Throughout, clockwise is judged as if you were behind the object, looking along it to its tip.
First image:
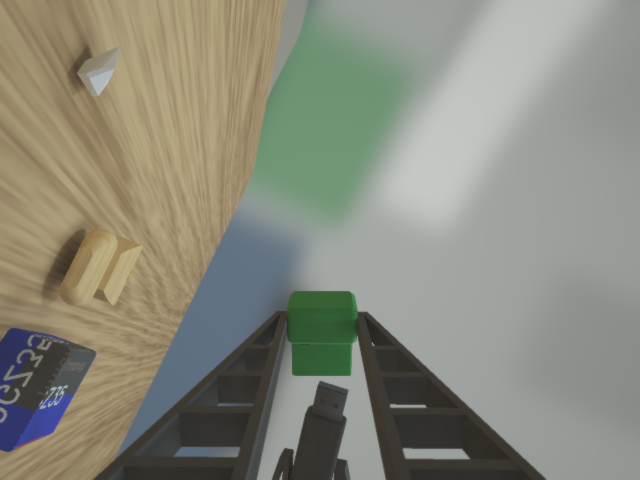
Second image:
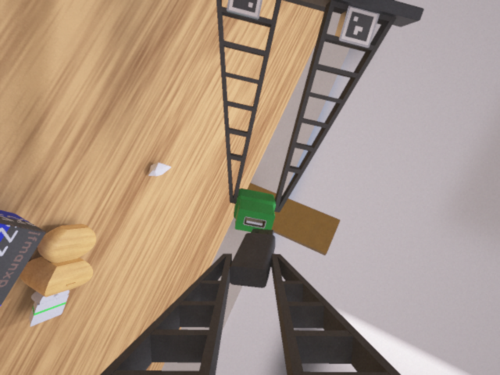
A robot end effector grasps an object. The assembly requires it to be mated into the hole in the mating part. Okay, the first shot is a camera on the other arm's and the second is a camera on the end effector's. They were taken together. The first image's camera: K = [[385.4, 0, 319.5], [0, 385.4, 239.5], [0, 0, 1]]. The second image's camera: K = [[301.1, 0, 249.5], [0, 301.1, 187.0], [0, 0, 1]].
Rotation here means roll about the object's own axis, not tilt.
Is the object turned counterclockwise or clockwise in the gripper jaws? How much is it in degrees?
1° clockwise
